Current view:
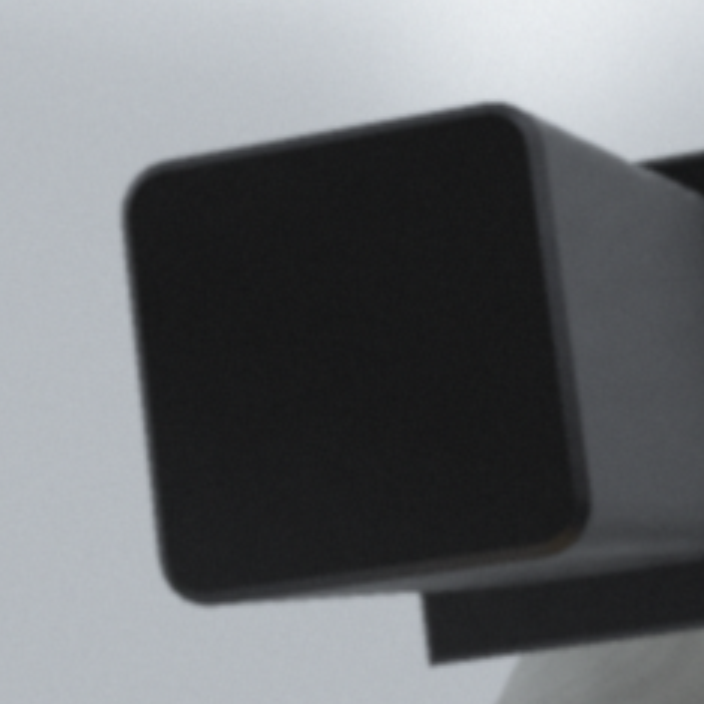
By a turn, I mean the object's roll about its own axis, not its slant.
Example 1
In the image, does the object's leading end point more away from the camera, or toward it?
Toward
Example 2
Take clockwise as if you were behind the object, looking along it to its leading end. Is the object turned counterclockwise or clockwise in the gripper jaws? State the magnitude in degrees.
4.8 deg clockwise
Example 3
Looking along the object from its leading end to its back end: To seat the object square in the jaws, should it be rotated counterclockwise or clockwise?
Clockwise
